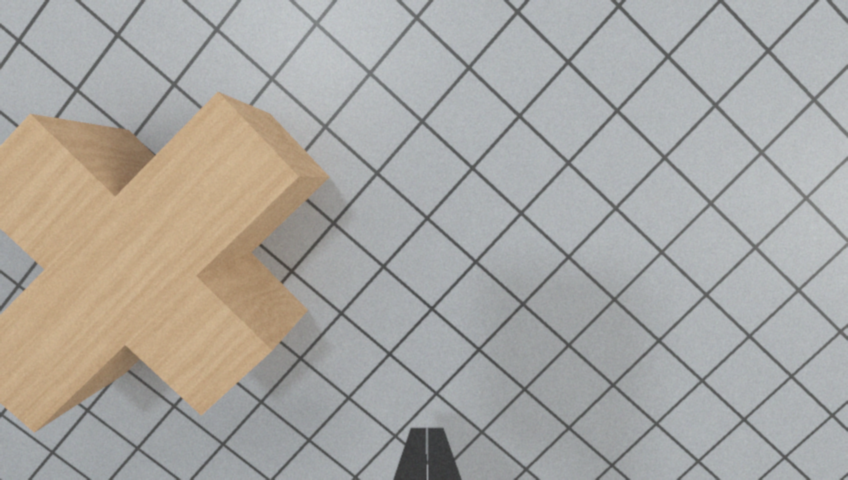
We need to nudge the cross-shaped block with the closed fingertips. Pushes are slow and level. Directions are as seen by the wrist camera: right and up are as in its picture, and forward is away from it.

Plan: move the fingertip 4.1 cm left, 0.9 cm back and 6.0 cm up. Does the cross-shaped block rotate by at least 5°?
Yes

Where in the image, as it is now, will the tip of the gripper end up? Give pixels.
(210, 160)

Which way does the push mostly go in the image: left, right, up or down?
up

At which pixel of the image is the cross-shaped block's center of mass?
(162, 259)
